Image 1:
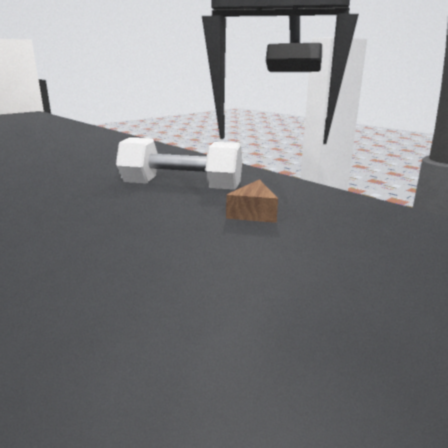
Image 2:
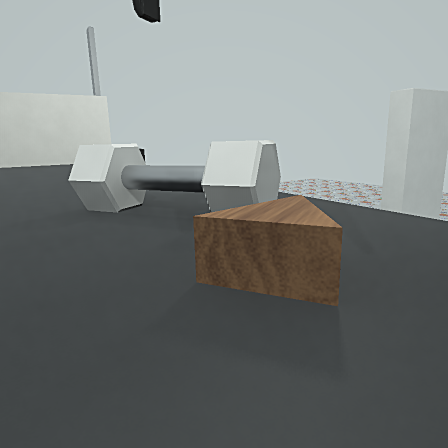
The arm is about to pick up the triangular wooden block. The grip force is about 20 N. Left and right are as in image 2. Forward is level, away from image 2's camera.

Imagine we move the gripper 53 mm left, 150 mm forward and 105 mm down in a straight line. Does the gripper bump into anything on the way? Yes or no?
Yes
